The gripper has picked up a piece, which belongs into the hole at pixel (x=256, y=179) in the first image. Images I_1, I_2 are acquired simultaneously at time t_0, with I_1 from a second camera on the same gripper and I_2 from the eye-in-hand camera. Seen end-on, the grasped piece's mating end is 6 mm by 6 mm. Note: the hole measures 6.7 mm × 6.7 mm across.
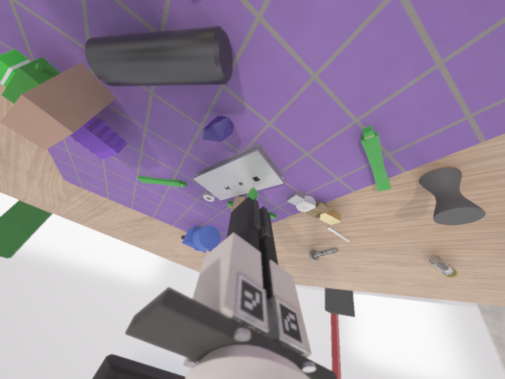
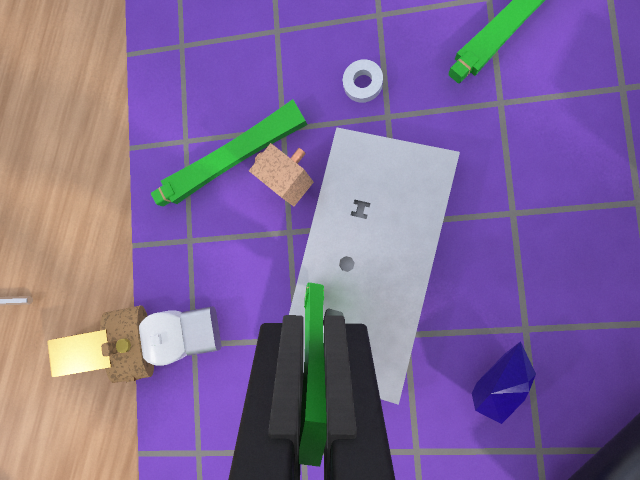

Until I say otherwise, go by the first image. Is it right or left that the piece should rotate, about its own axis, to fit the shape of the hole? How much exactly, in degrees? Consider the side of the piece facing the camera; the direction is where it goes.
Right, 3°
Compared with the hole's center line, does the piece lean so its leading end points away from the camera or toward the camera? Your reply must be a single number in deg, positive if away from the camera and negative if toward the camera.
23
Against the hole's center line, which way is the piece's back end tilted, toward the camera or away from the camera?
Toward
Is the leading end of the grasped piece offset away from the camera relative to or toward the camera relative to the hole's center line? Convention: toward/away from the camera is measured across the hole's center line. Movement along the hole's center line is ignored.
Away
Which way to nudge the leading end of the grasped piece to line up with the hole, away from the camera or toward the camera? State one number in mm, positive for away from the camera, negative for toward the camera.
-12
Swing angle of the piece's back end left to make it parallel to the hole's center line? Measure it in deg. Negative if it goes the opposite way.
4
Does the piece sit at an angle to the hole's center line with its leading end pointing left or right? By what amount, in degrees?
Left, 4°
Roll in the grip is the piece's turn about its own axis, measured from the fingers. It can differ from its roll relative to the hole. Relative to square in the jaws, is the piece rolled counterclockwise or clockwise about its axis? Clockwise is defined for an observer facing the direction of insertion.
Clockwise
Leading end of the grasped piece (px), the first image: (253, 190)
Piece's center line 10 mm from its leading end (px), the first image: (252, 195)
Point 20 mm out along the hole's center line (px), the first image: (252, 195)
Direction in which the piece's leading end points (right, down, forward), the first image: [0.08, -0.55, 0.83]
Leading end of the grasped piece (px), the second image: (314, 290)
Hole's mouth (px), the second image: (332, 319)
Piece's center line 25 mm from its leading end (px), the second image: (313, 326)
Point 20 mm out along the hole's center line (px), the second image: (325, 326)
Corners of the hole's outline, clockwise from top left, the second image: (326, 307), (344, 312), (339, 330), (321, 325)
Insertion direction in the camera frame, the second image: [0.15, 0.08, 0.99]
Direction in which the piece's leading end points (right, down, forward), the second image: [-0.01, -0.30, 0.95]
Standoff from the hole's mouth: 6 mm
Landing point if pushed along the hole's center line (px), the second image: (316, 290)
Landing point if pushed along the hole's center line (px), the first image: (254, 185)
